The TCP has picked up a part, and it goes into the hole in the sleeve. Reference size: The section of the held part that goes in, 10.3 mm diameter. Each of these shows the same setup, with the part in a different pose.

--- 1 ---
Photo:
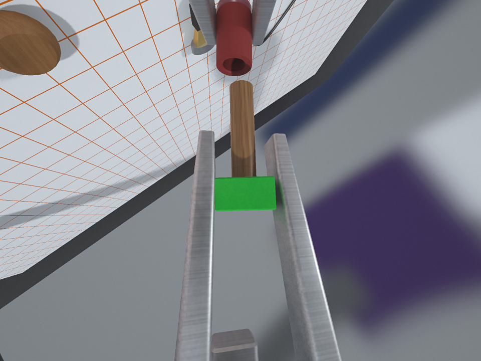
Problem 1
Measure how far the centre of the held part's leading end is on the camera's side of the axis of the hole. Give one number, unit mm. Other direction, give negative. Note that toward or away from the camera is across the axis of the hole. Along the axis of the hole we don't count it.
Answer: 7.9
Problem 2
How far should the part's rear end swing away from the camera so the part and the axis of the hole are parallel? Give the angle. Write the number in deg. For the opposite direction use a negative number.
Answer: 5

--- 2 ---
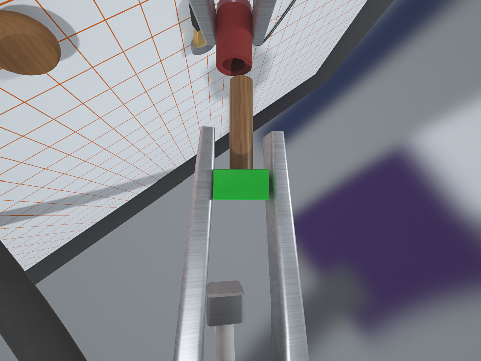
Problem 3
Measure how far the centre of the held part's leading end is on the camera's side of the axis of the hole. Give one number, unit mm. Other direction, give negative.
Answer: 4.9
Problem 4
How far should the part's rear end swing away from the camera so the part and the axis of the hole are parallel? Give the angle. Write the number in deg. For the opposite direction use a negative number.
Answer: 0

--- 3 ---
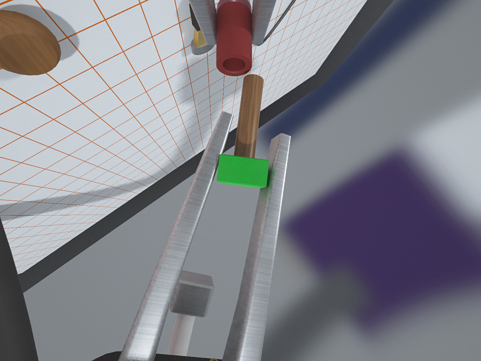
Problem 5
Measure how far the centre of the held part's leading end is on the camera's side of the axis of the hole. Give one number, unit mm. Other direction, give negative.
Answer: -4.6
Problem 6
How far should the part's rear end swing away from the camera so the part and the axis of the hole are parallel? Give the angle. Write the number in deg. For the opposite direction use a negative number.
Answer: 2

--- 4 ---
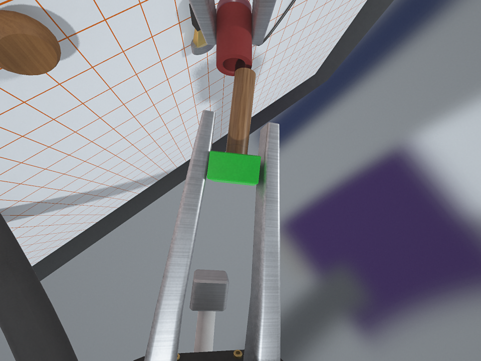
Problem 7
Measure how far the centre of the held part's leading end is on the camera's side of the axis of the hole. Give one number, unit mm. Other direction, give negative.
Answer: -1.2
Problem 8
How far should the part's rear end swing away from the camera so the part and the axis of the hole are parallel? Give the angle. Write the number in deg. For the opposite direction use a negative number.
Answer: 1

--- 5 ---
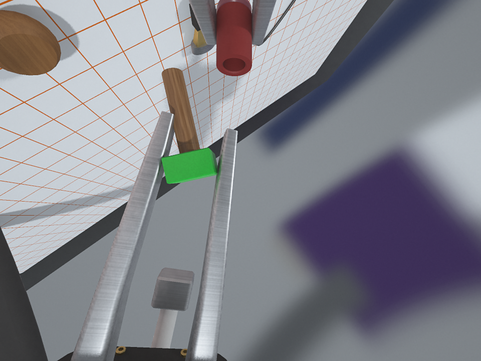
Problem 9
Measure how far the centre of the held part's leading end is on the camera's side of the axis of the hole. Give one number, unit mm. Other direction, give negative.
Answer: -8.6
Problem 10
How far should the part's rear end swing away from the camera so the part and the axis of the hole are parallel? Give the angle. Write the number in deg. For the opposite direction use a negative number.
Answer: -1

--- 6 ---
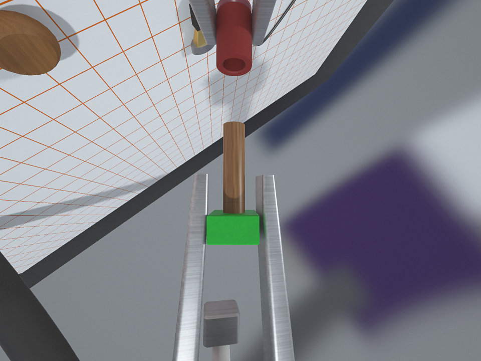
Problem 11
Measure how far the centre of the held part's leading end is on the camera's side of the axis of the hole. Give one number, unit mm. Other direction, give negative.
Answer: 0.0
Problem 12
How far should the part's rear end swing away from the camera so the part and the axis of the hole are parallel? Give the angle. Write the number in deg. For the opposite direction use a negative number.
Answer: 0

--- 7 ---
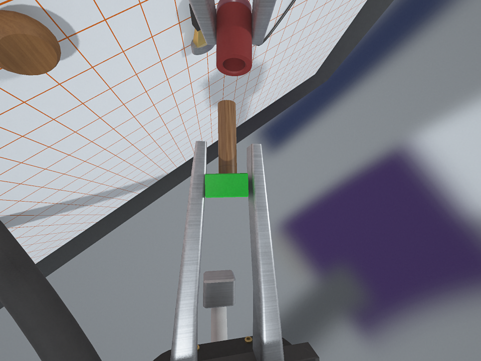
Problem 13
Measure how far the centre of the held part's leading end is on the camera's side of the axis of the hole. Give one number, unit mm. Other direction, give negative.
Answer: -18.9
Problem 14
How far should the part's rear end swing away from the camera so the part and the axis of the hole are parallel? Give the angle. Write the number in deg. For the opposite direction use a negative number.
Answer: 2

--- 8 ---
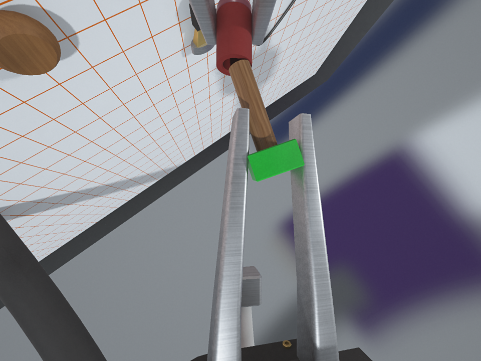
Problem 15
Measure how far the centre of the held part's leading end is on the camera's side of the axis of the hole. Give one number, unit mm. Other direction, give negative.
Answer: 2.4
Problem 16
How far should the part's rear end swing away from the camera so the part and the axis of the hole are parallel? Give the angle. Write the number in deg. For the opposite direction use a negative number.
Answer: -4
